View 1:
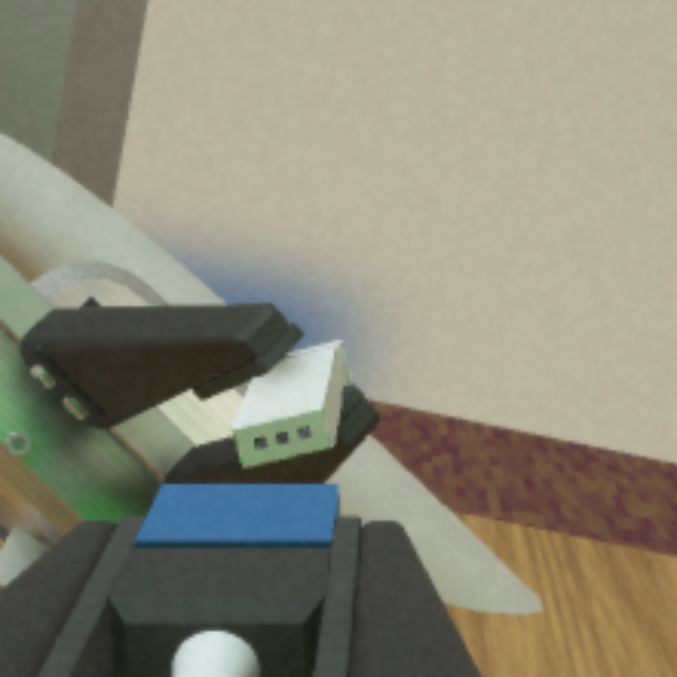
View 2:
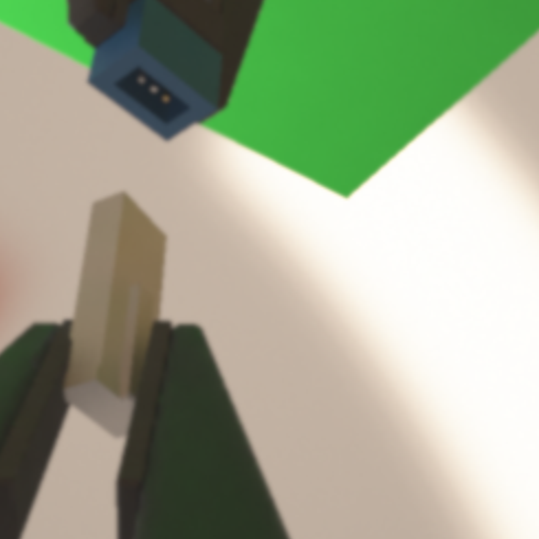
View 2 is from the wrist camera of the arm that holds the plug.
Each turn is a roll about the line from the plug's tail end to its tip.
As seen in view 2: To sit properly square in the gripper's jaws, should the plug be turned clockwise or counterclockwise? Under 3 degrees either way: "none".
clockwise

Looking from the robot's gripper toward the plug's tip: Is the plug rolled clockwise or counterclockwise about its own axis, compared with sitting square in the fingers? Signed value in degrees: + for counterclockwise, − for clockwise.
+29

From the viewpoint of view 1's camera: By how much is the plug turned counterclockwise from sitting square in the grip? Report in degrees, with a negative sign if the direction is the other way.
-29

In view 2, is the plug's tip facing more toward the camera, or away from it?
away

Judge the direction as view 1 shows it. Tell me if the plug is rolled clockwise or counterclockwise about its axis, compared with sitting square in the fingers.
clockwise
